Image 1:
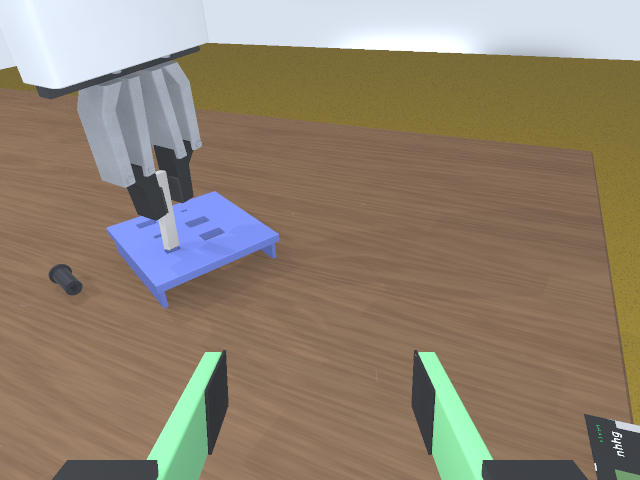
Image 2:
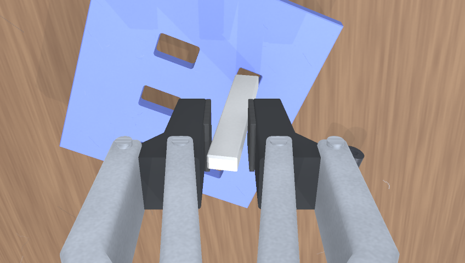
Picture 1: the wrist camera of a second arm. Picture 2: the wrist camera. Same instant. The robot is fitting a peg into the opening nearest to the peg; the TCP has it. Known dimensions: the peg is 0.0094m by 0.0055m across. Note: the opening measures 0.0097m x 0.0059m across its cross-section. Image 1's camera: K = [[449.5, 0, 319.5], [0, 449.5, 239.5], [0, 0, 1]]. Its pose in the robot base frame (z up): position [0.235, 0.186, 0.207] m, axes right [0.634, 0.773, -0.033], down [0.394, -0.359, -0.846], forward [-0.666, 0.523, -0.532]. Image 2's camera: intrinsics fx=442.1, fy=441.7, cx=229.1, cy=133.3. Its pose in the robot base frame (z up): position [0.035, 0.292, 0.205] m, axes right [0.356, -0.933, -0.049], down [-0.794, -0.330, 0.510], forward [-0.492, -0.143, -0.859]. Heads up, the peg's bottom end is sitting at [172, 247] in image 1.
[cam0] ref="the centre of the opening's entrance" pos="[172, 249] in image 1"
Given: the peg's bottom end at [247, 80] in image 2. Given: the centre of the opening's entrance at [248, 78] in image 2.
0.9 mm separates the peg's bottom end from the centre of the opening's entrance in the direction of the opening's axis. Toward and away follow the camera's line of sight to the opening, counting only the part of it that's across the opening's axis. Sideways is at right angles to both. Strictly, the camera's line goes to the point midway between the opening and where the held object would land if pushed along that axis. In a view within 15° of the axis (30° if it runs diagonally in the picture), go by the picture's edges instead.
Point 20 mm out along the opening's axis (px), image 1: [166, 224]
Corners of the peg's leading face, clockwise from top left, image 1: [165, 249], [174, 244], [178, 245], [169, 250]
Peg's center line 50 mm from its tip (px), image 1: [158, 176]
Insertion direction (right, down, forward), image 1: [0.03, 0.85, 0.53]
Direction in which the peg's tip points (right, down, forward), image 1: [0.05, 0.92, 0.39]
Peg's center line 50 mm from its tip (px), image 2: [223, 158]
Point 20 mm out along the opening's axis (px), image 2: [247, 100]
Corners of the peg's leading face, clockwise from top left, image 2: [236, 75], [257, 76], [257, 86], [236, 84]
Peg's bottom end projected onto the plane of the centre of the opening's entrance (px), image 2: [247, 79]
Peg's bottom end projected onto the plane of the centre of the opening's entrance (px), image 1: [172, 248]

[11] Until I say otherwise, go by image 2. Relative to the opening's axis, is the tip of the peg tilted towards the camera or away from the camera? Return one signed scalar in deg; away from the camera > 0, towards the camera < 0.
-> -5.1

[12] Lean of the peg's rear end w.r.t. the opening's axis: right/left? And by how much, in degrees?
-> Left, 7.3°

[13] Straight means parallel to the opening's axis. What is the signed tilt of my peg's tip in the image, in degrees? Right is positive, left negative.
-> 7.3°

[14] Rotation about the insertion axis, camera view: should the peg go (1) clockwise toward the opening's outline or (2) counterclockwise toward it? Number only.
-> 1

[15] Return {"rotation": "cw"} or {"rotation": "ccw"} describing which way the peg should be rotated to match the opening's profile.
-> {"rotation": "cw"}

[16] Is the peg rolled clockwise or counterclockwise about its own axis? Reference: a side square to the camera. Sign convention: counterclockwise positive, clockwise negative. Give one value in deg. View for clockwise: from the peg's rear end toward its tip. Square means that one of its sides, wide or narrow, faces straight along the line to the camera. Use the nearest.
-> +14.0
